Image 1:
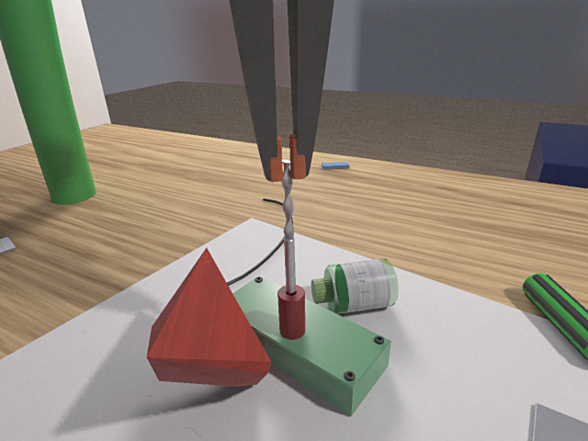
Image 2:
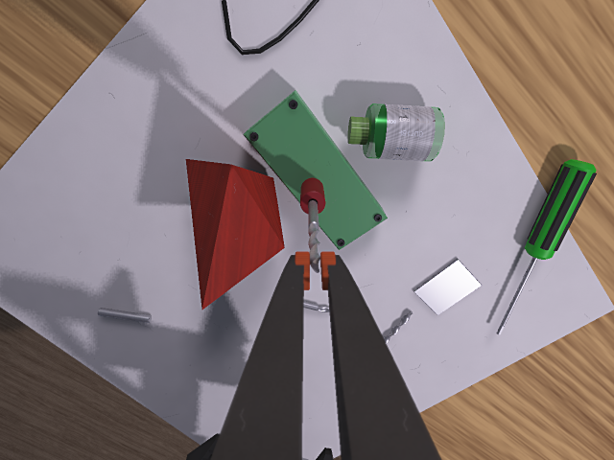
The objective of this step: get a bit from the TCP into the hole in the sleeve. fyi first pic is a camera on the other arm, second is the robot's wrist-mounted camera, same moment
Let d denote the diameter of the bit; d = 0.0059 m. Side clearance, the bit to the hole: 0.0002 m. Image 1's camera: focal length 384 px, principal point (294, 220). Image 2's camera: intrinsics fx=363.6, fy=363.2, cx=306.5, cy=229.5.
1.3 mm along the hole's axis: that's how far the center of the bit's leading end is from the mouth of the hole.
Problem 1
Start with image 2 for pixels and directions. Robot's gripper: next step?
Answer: It's lined up and straight, so push it straight in.
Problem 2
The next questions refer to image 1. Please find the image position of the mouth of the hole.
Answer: (291, 292)
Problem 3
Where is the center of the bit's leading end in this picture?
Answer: (291, 290)
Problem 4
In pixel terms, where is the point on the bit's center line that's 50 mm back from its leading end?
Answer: (288, 216)
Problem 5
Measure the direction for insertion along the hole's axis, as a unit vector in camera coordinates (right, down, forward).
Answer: [0.03, 0.89, 0.46]
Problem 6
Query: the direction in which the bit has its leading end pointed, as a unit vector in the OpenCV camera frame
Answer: [0.03, 0.89, 0.46]
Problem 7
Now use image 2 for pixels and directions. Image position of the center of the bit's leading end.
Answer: (312, 204)
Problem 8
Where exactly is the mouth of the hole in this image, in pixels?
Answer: (312, 203)
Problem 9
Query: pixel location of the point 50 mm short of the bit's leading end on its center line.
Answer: (314, 237)
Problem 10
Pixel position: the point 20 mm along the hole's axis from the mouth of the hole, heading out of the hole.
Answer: (313, 215)
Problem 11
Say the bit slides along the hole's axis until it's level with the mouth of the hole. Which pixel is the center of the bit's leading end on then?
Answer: (312, 203)
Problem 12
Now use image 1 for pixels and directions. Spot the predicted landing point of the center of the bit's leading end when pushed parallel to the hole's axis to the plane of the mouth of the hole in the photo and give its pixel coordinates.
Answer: (291, 292)
